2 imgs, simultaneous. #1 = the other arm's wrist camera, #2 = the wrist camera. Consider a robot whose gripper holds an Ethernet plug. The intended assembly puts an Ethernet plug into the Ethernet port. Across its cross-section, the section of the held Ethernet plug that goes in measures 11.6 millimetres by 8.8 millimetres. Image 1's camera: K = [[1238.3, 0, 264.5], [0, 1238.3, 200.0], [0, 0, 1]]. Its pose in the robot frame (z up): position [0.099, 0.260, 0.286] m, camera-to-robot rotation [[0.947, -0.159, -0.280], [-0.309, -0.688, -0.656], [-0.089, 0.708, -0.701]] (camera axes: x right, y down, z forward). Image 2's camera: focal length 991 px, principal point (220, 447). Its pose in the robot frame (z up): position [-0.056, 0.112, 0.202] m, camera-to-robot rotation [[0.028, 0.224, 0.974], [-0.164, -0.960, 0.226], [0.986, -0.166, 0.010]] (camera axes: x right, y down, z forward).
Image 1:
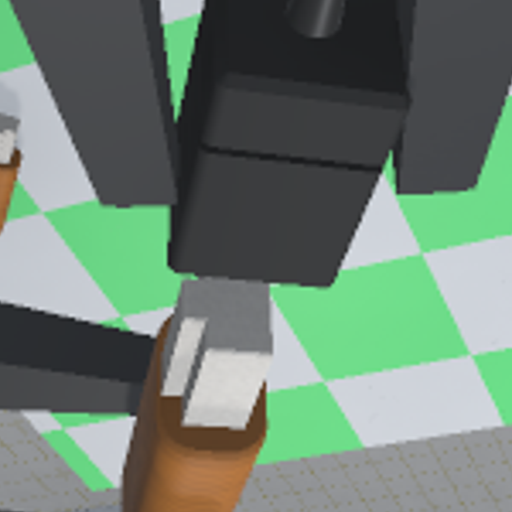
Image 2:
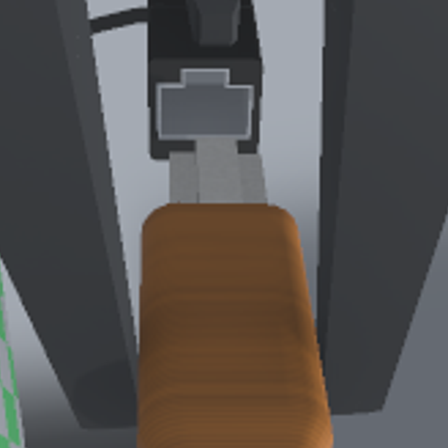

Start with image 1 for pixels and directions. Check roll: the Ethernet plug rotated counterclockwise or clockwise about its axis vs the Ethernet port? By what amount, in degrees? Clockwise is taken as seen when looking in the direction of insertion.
Clockwise, 1 degree
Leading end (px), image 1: (238, 302)
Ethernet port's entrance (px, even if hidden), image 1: (250, 211)
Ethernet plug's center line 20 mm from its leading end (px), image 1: (204, 401)
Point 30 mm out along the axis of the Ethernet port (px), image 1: (196, 378)
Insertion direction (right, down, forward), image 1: [0.20, -0.61, -0.76]
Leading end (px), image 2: (214, 175)
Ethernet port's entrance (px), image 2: (204, 112)
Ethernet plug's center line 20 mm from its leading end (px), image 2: (221, 270)
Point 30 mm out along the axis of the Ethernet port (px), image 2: (213, 241)
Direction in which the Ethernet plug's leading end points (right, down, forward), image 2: [-0.04, -0.73, 0.69]
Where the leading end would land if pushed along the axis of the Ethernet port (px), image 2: (210, 122)
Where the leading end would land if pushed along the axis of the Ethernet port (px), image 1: (266, 219)

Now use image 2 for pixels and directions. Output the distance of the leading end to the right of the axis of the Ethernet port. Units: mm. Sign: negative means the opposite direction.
0.7

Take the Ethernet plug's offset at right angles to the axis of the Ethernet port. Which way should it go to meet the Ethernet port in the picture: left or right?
Left
